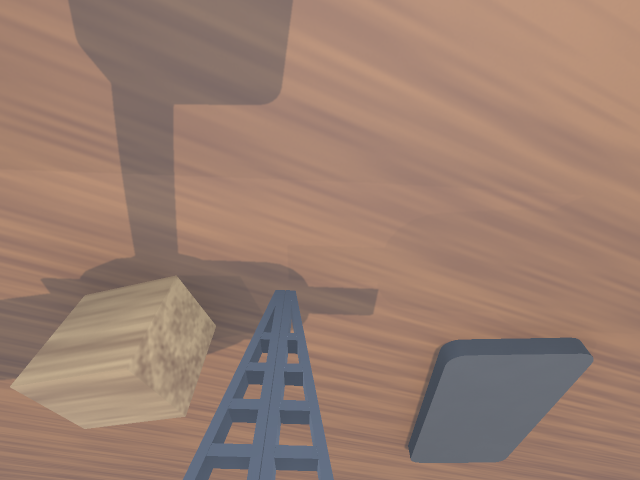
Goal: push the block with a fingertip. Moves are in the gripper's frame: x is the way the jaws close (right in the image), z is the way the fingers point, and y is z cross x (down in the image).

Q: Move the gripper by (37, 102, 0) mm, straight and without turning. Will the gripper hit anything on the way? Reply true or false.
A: false

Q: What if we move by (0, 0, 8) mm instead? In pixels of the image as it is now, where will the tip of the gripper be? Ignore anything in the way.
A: (288, 279)
